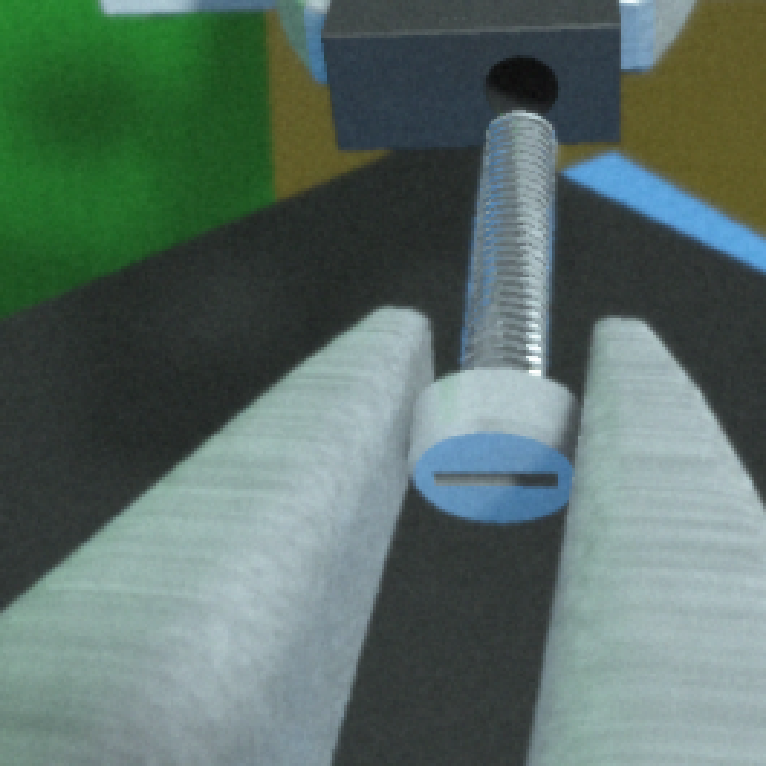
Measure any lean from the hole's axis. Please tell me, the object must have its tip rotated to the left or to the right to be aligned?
To the left.
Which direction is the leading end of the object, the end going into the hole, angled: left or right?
right
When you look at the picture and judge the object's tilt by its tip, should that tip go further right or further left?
The tip should go further left.
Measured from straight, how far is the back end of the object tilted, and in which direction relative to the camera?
10°, away from the camera
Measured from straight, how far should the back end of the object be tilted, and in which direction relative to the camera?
10°, toward the camera
